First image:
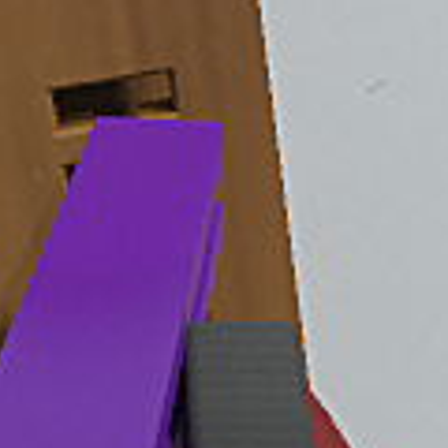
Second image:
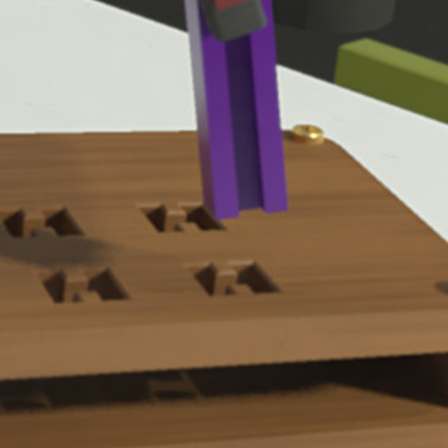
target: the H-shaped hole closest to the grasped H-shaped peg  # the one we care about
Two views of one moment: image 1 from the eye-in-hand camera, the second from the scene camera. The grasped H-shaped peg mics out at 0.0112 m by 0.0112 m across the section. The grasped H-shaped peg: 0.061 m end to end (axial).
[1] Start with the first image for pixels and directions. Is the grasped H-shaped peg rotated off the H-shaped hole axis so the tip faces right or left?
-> right

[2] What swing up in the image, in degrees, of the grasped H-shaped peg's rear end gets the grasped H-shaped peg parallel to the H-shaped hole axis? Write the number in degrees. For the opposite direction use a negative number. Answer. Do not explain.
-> 10

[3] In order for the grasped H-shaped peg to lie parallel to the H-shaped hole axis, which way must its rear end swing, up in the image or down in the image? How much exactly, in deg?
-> up, 10°

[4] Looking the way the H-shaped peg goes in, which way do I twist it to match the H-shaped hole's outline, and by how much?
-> Counterclockwise, 10°
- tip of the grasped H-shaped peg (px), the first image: (159, 177)
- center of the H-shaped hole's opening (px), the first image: (119, 141)
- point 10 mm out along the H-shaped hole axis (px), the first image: (121, 166)
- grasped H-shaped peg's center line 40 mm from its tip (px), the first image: (88, 424)
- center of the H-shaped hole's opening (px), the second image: (232, 277)
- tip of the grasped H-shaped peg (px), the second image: (245, 207)
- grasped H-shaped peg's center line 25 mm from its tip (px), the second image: (231, 47)
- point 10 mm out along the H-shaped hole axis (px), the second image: (239, 219)
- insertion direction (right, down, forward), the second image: [-0.11, 0.92, 0.38]
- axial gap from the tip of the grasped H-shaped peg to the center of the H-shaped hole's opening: 13.5 mm
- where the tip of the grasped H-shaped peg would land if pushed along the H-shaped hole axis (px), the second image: (235, 286)
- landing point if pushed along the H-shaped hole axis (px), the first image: (153, 142)
